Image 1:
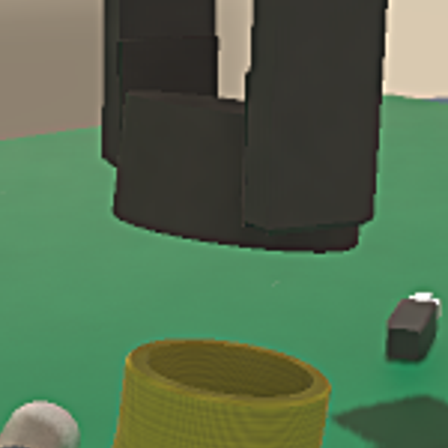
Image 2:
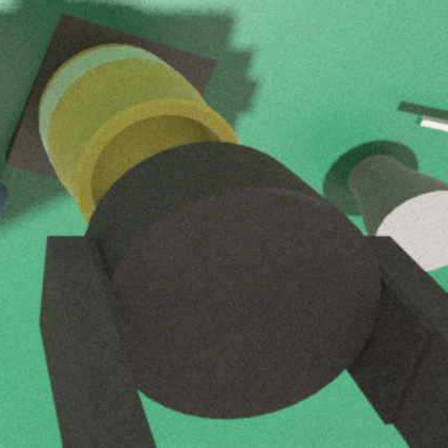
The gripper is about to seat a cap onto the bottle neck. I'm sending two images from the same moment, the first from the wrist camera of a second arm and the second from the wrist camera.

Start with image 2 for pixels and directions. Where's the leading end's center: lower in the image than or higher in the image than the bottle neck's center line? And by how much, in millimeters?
Lower, 3 mm
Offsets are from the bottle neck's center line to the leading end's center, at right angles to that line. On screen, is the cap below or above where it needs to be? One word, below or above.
below
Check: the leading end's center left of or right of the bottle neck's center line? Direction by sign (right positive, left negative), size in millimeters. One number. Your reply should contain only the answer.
-1
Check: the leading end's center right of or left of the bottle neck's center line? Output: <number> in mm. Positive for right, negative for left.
-1
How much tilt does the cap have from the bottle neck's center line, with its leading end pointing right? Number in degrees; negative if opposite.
2
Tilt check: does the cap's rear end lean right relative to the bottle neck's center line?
No
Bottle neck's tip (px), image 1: (229, 368)
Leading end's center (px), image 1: (235, 227)
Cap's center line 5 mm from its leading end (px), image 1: (238, 202)
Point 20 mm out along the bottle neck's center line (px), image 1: (243, 273)
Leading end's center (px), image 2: (197, 248)
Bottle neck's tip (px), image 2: (160, 180)
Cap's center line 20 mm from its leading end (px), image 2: (232, 299)
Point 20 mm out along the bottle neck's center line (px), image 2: (187, 216)
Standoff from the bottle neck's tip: 29 mm
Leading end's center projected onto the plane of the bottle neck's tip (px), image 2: (156, 191)
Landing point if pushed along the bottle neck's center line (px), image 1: (214, 367)
